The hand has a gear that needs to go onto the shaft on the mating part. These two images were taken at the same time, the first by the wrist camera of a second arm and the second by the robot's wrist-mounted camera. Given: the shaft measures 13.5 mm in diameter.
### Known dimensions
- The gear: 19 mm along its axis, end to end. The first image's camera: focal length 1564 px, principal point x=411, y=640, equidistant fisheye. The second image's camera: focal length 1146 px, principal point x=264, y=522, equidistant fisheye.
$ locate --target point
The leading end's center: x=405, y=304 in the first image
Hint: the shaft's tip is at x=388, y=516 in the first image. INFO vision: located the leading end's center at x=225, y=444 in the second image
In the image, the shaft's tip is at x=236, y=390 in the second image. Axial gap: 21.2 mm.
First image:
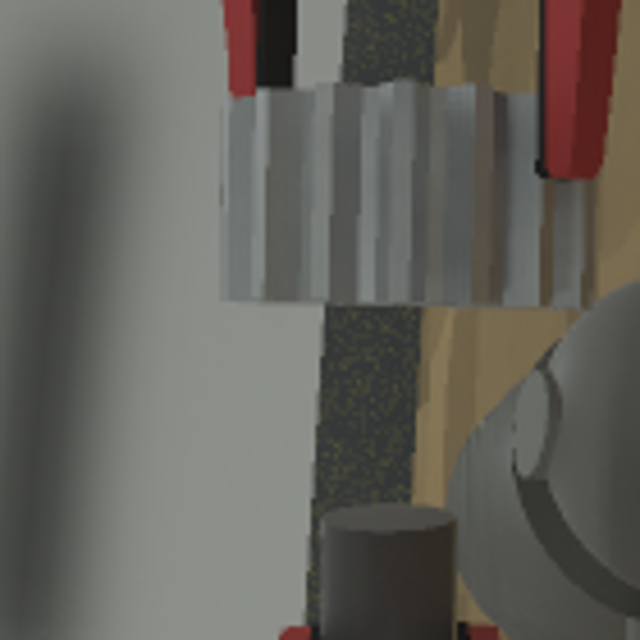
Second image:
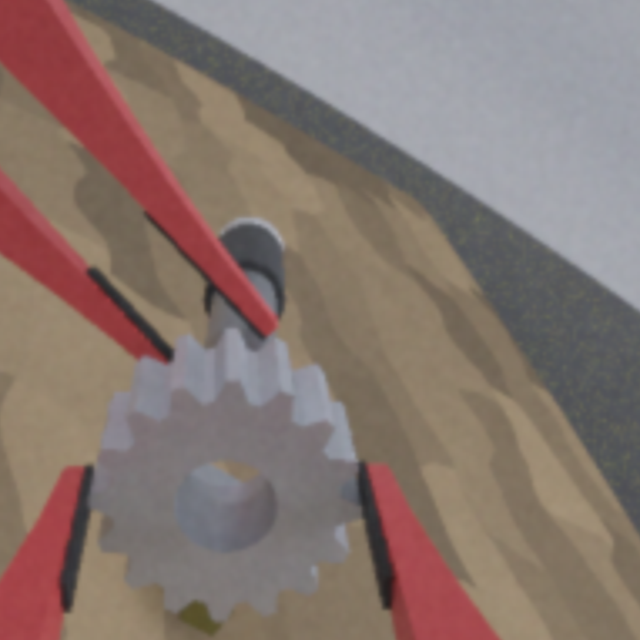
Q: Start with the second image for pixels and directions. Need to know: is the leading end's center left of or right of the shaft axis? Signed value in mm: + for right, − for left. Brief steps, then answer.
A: Leading end at x=225, y=444, shaft at x=236, y=390
Gap along the axis ≈ 21.2 mm
Pushed straight on, it lands at x=229, y=399
Its miss has a component of 5.9 px left
Scale that way ≈ 6.07 px/mm
Offset = 5.9 / 6.07 = 1.0 mm
Answer: -1.0

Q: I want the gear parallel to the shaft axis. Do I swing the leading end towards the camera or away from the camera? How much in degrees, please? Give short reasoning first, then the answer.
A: If it were straight, the gear would be seen about 21° from end-on
It's seen about 26° from end-on
Its back end leans 26 - 21 = 5° away from the camera, so its leading end points towards the camera
Answer: 5 degrees away

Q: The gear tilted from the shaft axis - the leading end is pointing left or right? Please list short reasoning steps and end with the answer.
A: Leading end at x=225, y=444
10 mm back along its center line: x=225, y=475
If it were straight, that would be at x=222, y=470
The difference has a component of 3.3 px right
At about 7.16 px/mm, that's 3.3 / 7.16 = 0.5 mm
Its back end leans asin(0.5 / 10) = 3° that way, so its leading end points left
Answer: left
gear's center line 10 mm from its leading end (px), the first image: x=407, y=202
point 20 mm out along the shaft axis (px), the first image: x=386, y=316
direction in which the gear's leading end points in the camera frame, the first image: [-0.02, 0.98, 0.20]
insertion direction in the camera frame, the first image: [0.01, 0.96, 0.28]
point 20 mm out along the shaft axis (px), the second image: x=233, y=432
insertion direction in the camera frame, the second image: [0.00, -0.42, 0.91]
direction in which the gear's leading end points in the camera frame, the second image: [-0.03, -0.49, 0.87]
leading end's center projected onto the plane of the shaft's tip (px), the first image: x=406, y=516
